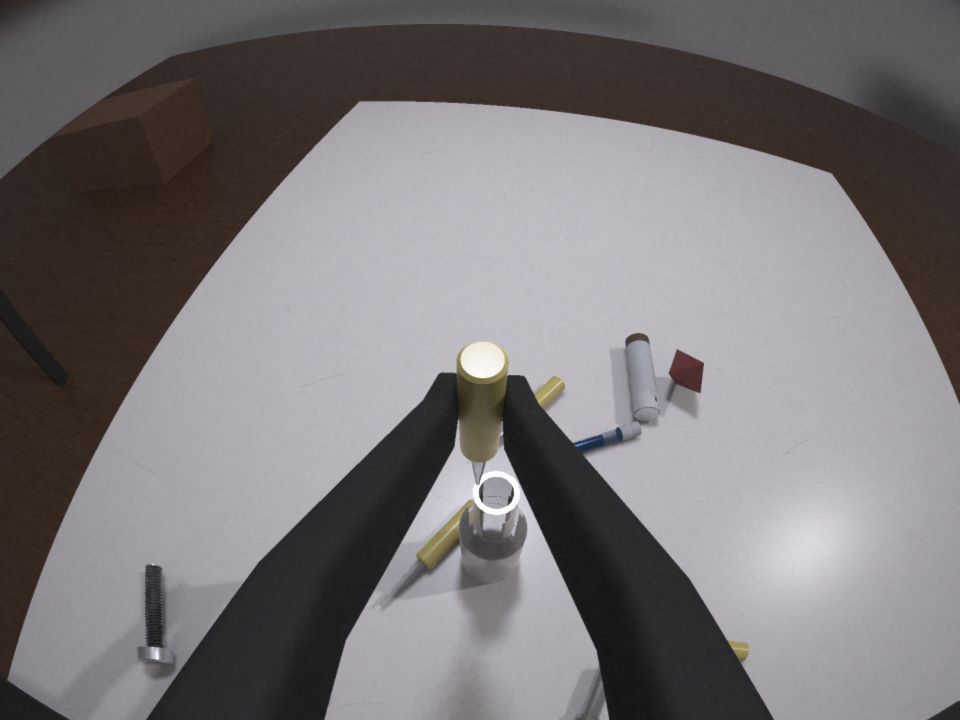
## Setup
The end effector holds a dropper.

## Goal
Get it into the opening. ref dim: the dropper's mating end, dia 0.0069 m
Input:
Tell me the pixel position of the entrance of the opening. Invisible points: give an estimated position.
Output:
(496, 492)
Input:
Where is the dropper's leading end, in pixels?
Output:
(477, 483)
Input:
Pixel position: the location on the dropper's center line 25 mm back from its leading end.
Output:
(478, 457)
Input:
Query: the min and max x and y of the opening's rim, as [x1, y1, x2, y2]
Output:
[478, 476, 514, 509]
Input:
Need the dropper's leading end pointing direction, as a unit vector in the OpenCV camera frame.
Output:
[-0.02, 0.57, 0.82]
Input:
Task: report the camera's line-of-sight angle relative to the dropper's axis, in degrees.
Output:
20
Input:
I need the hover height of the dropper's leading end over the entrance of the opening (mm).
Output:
10.0
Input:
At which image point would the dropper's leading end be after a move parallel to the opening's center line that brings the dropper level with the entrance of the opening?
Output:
(477, 494)
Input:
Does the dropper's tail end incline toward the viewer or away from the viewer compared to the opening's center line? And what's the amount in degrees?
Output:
4° toward
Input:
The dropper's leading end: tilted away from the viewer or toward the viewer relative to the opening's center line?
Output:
Away
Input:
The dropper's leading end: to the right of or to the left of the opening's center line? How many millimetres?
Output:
7.3 mm left
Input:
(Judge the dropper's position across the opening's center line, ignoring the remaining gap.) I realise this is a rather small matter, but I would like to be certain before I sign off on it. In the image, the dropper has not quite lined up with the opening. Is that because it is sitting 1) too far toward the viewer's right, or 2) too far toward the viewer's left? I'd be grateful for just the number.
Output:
2
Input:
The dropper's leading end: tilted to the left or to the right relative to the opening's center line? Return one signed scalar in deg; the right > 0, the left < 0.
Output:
-1
